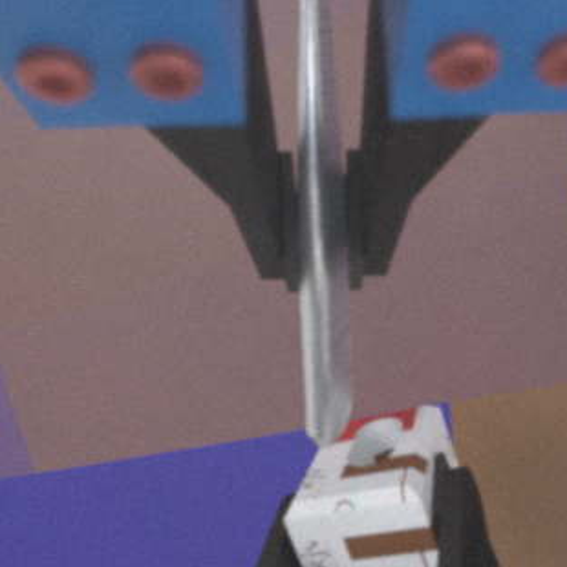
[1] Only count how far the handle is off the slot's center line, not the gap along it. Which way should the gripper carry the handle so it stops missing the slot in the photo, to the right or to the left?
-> It should carry it to the right.
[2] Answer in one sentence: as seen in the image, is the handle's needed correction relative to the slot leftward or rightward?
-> Its needed correction is rightward.
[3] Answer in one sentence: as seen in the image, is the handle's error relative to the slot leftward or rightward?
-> Its error is leftward.
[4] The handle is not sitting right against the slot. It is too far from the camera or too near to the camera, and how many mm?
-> Too near to the camera, by 7.7 mm.
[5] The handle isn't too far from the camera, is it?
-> No, it isn't.
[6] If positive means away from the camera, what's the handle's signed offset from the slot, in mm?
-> -7.7 mm
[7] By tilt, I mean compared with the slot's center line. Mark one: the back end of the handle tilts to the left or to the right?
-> right
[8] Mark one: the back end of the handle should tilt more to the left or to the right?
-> left
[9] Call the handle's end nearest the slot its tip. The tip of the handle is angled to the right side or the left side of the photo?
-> It is angled to the left side.
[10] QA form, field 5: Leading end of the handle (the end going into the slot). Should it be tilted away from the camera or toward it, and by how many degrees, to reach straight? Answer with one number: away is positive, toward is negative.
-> -11°
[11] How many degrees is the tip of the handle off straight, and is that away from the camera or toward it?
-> 11°, away from the camera
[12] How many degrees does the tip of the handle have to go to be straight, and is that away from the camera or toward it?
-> 11°, toward the camera
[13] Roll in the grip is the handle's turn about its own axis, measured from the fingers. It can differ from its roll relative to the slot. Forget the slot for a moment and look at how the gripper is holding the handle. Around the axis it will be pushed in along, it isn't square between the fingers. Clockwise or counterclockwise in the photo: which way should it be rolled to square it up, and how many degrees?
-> counterclockwise, 24 degrees
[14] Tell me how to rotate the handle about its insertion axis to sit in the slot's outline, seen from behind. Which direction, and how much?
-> Counterclockwise, 9 degrees
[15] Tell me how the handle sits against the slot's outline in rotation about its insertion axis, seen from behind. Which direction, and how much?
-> Clockwise, 9 degrees
